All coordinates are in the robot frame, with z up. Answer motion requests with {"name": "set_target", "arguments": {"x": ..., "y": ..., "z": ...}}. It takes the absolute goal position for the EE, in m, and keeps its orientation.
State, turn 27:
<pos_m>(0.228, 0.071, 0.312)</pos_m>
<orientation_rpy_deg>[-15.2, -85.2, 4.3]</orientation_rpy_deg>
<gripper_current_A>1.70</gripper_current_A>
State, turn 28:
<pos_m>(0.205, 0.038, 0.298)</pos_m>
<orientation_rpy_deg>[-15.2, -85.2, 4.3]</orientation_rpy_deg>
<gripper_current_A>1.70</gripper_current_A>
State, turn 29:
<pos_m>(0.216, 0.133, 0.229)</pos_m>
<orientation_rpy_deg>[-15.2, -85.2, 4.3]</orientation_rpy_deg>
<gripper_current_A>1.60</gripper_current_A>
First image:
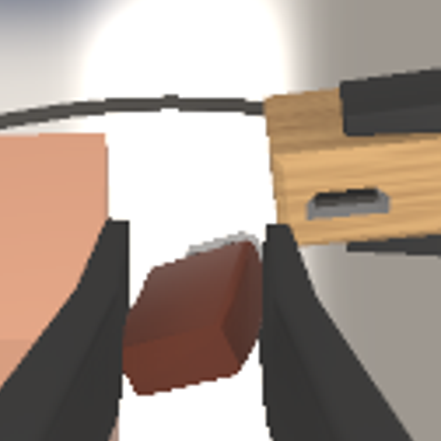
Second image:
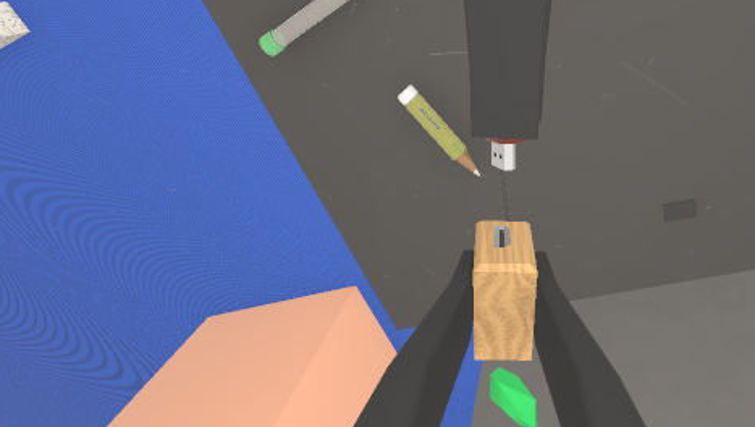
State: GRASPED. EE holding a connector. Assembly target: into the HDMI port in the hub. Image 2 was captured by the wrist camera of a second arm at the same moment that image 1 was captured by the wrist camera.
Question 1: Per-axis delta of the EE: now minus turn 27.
(-0.012, 0.062, -0.083)
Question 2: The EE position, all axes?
(0.216, 0.133, 0.229)
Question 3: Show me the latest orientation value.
[-15.2, -85.2, 4.3]
